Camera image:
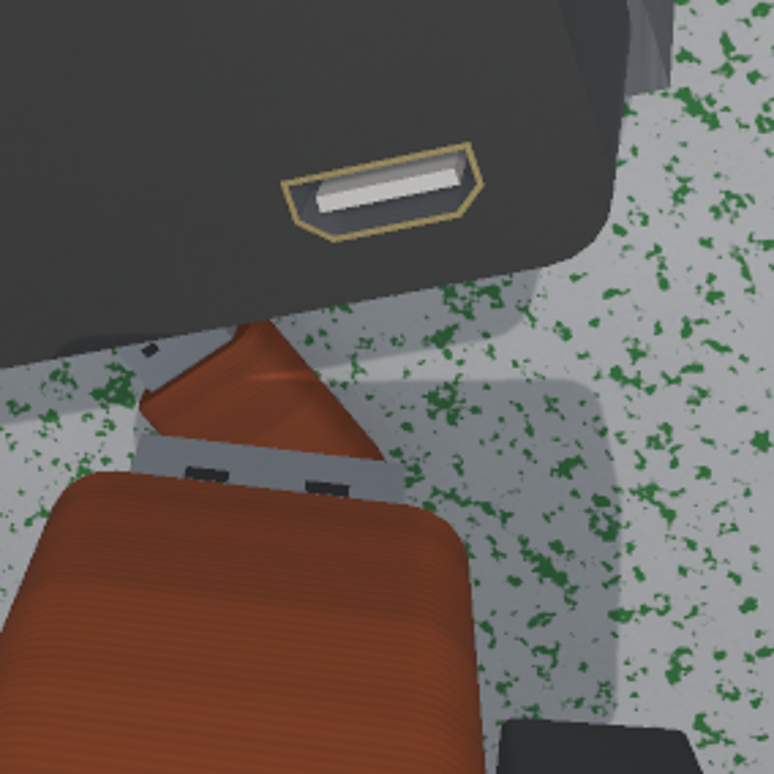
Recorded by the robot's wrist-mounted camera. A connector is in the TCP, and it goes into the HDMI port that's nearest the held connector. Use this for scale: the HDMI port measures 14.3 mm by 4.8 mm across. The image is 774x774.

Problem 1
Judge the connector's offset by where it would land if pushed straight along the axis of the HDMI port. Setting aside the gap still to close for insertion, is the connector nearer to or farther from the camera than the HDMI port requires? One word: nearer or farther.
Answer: nearer

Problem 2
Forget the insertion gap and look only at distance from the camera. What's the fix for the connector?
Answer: Move it away from the camera.

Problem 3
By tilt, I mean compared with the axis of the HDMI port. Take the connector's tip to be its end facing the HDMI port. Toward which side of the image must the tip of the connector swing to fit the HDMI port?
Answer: Right

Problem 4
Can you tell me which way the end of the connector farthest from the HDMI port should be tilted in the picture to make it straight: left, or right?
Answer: Left

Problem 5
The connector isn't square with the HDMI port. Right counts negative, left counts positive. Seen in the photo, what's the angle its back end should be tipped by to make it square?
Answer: 5°

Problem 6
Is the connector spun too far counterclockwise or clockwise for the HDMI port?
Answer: Clockwise

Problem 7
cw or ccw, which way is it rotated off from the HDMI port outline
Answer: cw

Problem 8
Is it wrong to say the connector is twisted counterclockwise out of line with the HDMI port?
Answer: Yes

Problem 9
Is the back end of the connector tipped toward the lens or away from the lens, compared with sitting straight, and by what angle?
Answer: Toward the lens, 14°
